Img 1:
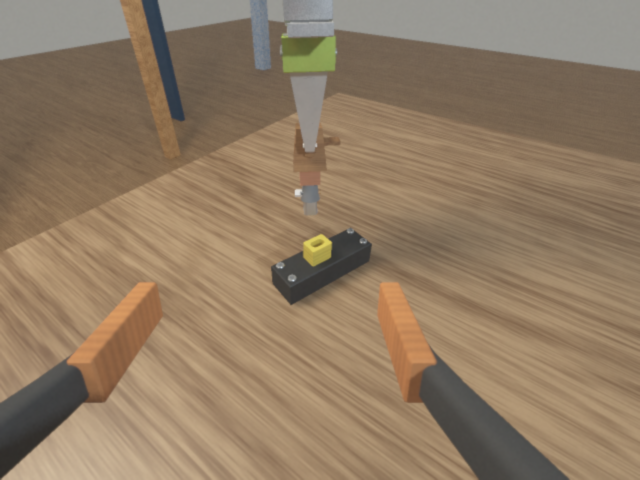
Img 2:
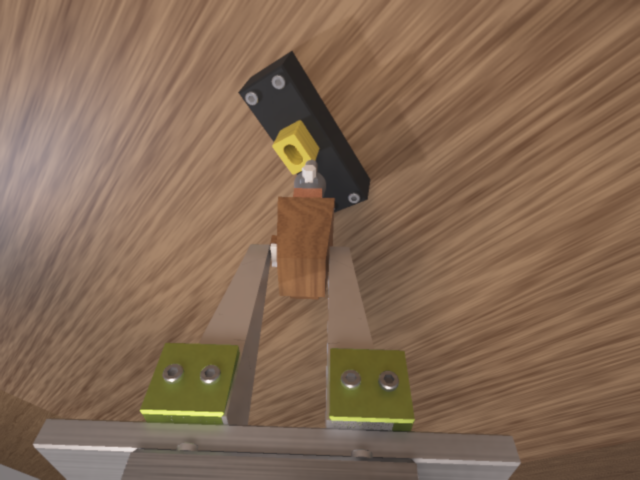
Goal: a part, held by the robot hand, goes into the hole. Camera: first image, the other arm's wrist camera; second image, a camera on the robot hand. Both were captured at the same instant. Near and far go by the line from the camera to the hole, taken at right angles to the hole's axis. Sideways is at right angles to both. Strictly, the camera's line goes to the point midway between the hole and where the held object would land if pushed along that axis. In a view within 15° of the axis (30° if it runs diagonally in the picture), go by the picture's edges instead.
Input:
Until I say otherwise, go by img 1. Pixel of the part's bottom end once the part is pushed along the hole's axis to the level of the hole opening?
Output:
[310, 232]

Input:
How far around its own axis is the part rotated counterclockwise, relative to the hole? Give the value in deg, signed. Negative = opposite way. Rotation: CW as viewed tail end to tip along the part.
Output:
-33

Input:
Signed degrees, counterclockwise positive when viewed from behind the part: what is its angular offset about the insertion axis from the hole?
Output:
-33

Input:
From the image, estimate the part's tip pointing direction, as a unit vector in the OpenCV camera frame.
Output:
[0.02, 0.85, 0.53]

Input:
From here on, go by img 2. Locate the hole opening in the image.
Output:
[293, 155]

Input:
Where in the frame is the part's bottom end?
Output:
[311, 169]

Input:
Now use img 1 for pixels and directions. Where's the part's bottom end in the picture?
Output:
[310, 213]

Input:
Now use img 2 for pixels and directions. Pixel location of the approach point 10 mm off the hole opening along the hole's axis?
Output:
[288, 165]

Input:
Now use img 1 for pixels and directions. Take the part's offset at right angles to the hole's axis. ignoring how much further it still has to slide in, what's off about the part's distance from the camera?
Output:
it's too far

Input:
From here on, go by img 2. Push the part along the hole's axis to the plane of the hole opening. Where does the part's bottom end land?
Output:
[318, 148]

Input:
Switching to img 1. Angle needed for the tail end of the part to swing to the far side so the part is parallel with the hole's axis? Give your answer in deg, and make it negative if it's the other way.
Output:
-8

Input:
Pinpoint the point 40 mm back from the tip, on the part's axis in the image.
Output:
[309, 164]

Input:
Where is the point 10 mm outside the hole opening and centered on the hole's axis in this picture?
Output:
[317, 233]

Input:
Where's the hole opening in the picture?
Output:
[317, 242]

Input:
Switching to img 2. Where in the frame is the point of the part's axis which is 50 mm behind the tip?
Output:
[304, 242]

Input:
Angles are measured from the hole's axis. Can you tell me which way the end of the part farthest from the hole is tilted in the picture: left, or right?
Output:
Right

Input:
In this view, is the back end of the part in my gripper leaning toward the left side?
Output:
No
